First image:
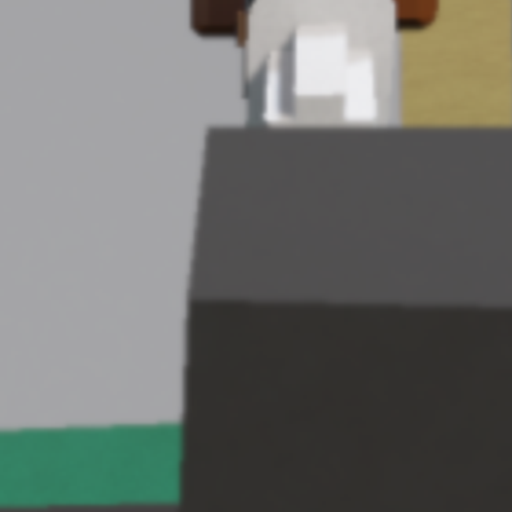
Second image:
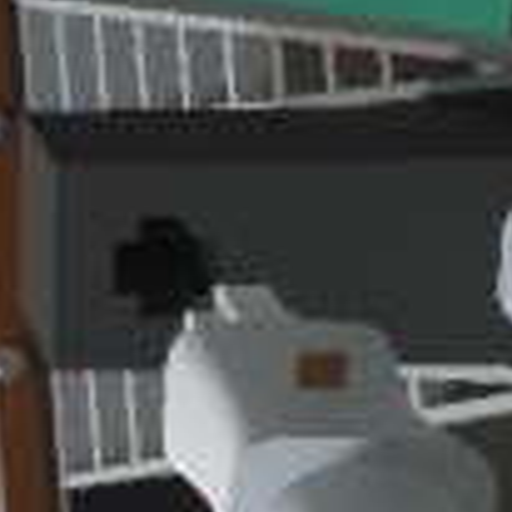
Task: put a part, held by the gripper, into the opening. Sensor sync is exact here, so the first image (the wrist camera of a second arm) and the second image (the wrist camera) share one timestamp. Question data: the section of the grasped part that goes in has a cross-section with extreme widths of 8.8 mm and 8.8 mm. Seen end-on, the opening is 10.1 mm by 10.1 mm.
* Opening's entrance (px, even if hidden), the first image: [352, 278]
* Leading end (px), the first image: [318, 142]
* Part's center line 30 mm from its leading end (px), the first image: [318, 30]
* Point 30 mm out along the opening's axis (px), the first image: [341, 134]
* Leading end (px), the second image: [238, 335]
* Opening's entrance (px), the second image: [167, 267]
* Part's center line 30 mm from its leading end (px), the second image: [312, 457]
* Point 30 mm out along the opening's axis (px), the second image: [231, 356]
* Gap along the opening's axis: 29.6 mm
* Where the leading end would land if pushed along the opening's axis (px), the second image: [174, 250]
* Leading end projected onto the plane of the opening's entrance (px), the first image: [325, 286]

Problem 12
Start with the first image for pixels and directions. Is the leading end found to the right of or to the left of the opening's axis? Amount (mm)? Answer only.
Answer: Left, 1.8 mm

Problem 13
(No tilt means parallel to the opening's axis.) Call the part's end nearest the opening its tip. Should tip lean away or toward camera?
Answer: toward

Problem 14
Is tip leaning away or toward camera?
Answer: away

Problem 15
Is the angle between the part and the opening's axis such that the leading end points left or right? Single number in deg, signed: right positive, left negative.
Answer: -1

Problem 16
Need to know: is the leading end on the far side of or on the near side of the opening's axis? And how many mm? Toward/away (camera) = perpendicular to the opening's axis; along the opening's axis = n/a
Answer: Far side, 0.4 mm
